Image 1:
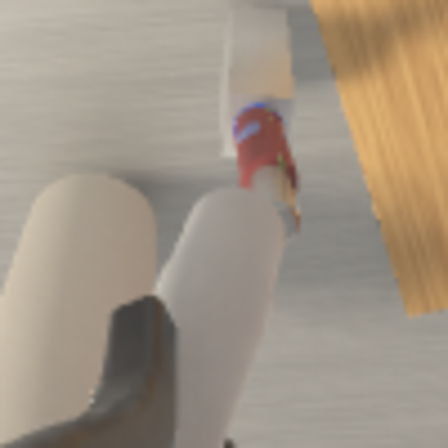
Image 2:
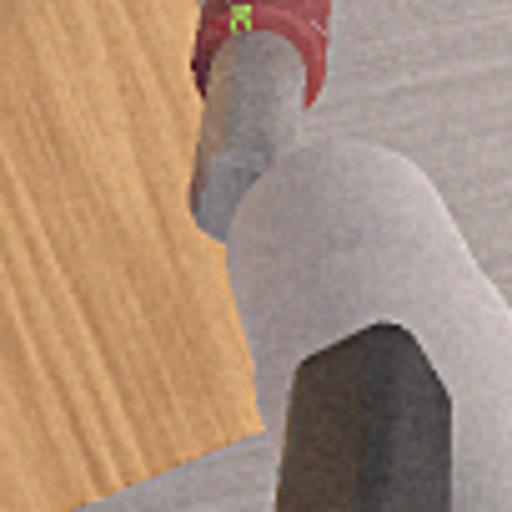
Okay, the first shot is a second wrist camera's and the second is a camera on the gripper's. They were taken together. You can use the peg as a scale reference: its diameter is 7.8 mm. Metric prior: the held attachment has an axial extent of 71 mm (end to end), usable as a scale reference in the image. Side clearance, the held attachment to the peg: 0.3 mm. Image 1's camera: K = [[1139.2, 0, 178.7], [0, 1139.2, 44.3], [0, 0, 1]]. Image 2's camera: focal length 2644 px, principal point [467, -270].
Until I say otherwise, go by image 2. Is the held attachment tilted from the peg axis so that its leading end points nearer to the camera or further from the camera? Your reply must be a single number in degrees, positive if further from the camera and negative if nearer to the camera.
8

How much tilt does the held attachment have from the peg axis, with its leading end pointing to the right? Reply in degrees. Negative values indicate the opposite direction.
-9

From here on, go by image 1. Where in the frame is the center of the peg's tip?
[278, 226]

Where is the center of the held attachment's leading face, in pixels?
[236, 231]

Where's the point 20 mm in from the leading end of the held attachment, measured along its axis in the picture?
[216, 291]

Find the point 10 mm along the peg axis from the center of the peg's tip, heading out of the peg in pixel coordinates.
[282, 247]

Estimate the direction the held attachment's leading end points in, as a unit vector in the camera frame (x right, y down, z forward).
[0.20, -0.29, 0.94]

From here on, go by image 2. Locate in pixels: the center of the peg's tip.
[240, 204]

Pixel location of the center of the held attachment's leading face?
[338, 248]

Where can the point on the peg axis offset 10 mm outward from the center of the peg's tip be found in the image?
[231, 271]

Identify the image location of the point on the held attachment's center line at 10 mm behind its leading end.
[360, 301]

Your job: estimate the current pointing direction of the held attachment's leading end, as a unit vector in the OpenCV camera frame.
[-0.19, -0.16, 0.97]

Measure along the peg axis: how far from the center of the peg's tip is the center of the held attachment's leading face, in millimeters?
5.8 mm

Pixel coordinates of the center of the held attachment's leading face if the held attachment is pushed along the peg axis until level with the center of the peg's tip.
[340, 210]

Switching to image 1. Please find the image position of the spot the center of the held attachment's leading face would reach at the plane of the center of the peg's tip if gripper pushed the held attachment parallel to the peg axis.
[235, 219]

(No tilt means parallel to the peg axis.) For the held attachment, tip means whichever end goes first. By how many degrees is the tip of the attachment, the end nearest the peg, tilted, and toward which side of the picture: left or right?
11° to the right

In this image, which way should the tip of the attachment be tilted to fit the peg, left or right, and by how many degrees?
Left, 11 degrees

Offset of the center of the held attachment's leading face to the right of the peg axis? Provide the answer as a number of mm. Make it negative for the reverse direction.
-7.0
